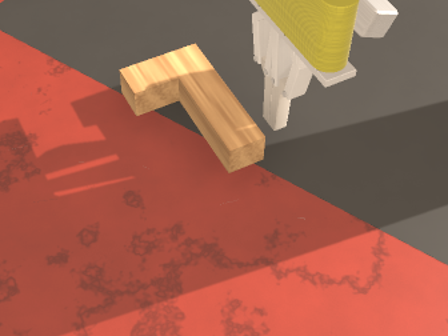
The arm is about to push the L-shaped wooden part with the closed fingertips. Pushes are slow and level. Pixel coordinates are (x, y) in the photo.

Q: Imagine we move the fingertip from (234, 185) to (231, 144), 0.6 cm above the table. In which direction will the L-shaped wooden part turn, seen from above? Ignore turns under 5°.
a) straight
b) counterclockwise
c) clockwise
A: b
